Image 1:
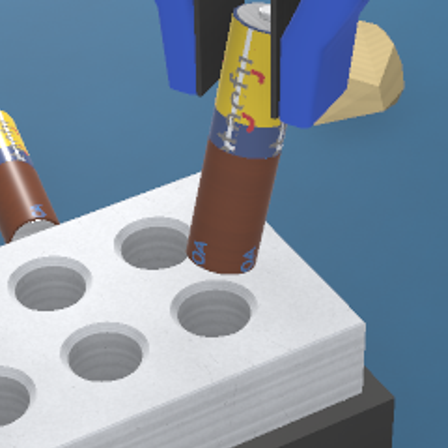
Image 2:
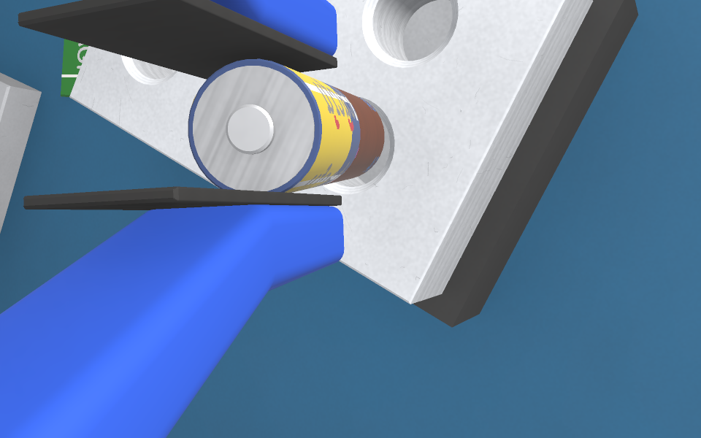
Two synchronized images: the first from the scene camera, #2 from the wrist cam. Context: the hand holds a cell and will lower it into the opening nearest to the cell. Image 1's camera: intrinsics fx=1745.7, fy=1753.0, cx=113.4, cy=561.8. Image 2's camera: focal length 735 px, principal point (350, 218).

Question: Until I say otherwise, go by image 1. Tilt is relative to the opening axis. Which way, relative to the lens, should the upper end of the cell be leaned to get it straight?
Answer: Toward the lens
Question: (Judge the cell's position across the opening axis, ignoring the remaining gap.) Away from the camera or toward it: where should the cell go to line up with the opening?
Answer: Toward it
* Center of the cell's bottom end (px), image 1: (220, 257)
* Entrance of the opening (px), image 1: (214, 308)
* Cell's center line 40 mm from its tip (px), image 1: (260, 69)
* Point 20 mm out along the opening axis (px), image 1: (211, 228)
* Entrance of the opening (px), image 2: (348, 145)
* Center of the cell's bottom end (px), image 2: (342, 136)
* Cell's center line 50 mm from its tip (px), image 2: (252, 129)
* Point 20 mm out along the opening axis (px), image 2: (296, 134)
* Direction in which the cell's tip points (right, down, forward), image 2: [0.17, -0.09, 0.98]
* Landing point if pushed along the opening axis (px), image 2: (366, 142)
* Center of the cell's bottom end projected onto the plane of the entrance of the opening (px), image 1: (221, 297)
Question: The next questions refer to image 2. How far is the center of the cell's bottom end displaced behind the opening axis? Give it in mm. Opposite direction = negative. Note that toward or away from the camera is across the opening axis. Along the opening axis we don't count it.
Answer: -3.4
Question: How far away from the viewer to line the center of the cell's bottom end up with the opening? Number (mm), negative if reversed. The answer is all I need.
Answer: 3.4
